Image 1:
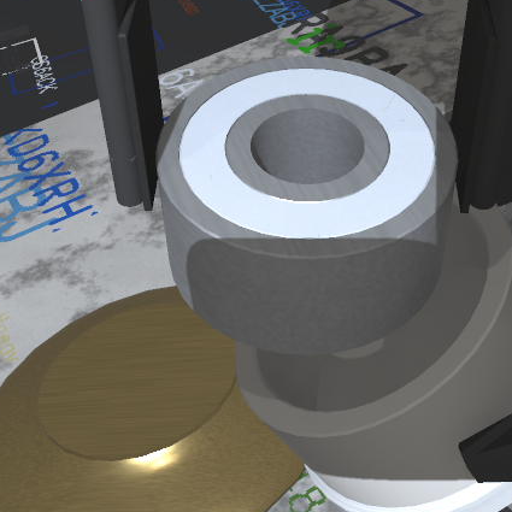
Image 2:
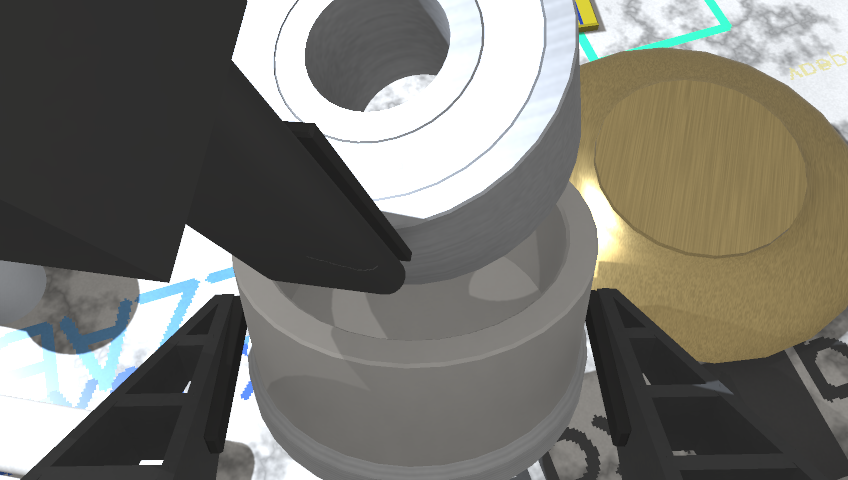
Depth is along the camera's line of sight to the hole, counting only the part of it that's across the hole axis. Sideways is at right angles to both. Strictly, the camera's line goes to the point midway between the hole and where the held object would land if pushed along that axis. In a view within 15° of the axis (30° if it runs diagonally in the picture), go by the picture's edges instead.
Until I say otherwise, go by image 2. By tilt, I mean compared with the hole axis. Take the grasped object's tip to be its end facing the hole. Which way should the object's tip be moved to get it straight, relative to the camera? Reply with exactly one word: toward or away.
toward
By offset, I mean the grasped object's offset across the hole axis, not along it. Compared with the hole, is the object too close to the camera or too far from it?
Too far
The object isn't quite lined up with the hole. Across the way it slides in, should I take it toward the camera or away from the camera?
toward
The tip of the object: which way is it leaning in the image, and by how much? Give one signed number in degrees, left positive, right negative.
-12°
